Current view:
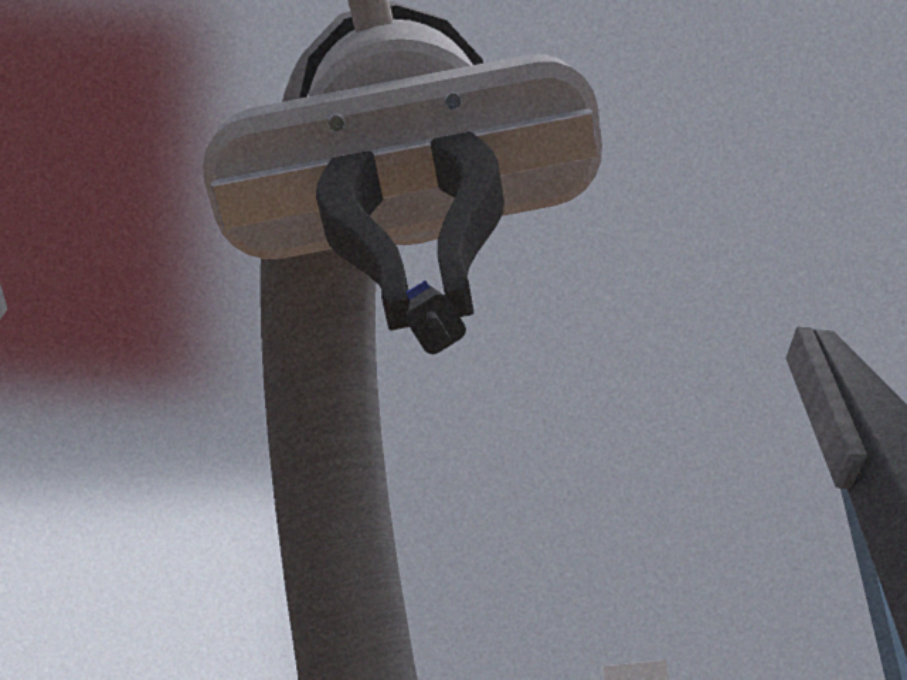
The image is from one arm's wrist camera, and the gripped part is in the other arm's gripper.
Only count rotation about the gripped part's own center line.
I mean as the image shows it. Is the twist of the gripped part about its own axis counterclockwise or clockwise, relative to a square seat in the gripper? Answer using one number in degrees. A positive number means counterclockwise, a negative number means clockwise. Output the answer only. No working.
21

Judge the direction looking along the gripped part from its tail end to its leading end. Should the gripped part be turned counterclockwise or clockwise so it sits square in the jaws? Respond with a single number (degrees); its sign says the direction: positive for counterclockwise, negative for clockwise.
21

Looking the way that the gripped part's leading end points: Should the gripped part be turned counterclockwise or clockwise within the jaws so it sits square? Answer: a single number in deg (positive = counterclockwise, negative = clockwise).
21
